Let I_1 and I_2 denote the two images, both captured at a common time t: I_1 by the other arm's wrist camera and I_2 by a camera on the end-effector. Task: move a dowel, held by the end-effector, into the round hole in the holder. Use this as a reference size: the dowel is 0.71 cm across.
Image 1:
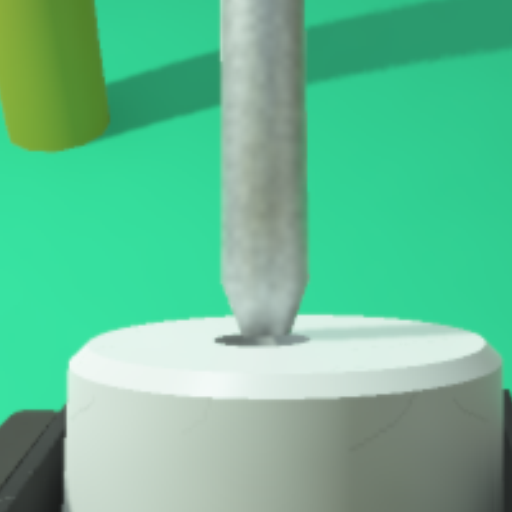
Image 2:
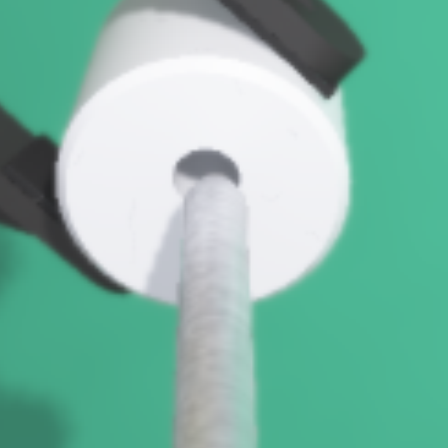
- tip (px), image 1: (266, 334)
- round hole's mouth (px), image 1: (262, 339)
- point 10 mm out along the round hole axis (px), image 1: (264, 212)
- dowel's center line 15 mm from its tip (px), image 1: (264, 149)
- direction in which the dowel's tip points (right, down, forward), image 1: [0.02, 0.99, -0.13]
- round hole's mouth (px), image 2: (206, 178)
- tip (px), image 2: (214, 187)
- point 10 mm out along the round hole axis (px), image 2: (201, 225)
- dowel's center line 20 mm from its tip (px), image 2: (214, 287)
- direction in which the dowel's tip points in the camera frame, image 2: [0.00, -0.70, 0.72]
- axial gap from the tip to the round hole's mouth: 0 mm
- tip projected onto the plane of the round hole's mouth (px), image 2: (214, 186)
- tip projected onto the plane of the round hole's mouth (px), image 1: (266, 337)
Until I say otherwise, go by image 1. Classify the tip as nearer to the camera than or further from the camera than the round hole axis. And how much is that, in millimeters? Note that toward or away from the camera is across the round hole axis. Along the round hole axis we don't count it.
1 mm further
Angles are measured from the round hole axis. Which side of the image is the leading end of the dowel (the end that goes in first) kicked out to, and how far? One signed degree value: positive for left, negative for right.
-1.5°
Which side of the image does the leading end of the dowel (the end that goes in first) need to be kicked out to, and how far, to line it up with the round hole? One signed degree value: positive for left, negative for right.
1.5°
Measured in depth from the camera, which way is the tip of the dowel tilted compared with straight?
Toward the camera
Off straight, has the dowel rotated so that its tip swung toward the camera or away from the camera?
Toward the camera
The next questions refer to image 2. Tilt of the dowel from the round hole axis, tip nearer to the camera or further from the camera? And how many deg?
0.4° further
